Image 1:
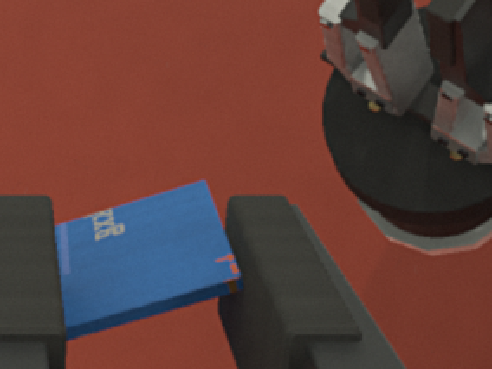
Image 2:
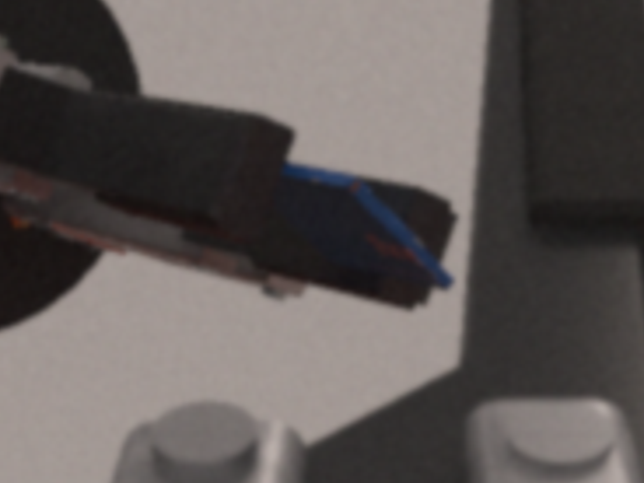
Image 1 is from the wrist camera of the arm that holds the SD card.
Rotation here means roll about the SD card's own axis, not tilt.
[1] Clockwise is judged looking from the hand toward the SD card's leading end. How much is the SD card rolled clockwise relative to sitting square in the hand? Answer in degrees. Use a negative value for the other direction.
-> -19
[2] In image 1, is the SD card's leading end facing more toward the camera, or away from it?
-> Away
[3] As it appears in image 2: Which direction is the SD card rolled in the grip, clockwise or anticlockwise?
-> Clockwise
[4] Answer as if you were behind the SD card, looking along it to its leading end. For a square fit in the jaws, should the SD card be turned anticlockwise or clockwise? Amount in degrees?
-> Clockwise, 19 degrees
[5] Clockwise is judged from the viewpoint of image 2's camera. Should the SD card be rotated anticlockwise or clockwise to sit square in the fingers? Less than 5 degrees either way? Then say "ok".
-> Anticlockwise
